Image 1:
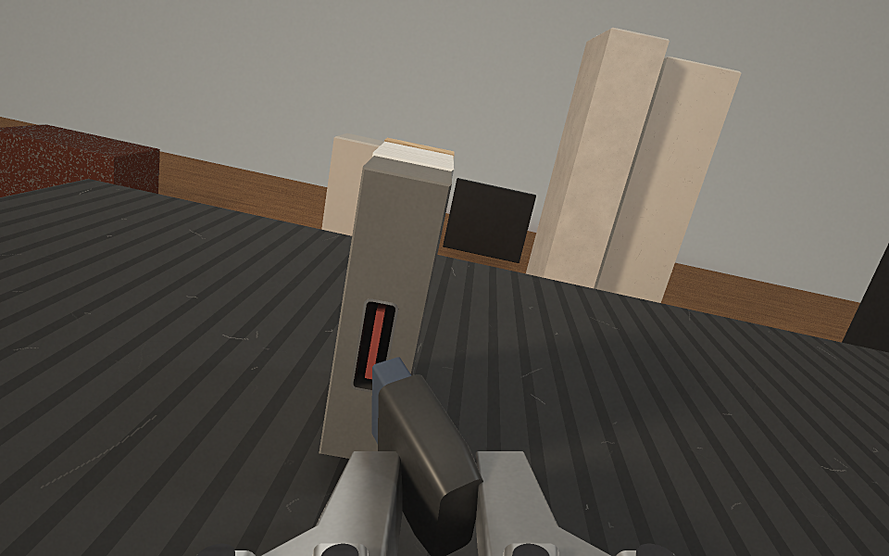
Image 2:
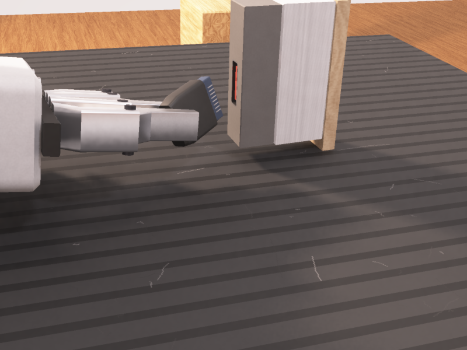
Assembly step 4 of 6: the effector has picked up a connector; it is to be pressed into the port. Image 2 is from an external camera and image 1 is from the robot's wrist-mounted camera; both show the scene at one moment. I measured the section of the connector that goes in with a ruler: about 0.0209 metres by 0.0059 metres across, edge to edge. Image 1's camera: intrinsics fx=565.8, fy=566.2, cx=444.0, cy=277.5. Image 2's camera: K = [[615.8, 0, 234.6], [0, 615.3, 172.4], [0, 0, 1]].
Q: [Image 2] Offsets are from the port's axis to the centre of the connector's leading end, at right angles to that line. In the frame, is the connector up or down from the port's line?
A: It's down from the line in the frame.

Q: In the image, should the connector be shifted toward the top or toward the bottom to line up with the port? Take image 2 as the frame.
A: Toward the top

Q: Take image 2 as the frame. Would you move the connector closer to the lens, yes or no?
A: No

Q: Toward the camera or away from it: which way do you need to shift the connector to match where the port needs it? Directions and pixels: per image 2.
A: Away

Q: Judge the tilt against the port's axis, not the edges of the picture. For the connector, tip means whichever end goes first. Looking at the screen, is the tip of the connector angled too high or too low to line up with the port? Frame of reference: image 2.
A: Too high

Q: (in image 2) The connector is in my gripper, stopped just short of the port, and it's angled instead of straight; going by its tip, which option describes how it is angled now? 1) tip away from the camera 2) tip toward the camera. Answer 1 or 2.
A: 1

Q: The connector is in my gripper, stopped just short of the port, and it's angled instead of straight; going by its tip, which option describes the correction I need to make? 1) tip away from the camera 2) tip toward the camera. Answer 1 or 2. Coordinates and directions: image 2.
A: 2

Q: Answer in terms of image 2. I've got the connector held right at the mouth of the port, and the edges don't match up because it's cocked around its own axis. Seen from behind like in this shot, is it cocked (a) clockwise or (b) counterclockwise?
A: b

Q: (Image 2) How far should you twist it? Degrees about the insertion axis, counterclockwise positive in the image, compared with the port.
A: -11
